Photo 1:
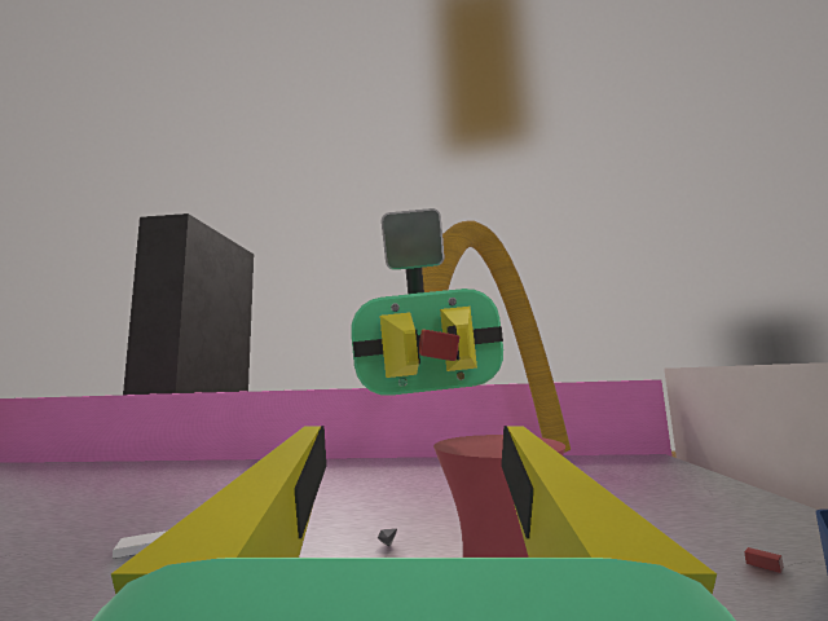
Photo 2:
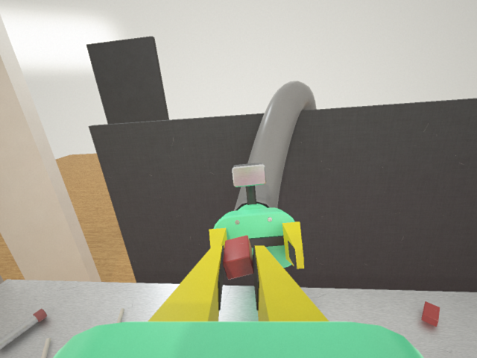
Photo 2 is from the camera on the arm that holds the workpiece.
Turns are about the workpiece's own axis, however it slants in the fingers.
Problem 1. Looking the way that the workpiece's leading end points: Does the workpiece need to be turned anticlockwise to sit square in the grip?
No
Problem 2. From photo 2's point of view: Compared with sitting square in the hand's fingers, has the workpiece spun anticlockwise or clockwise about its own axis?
Anticlockwise
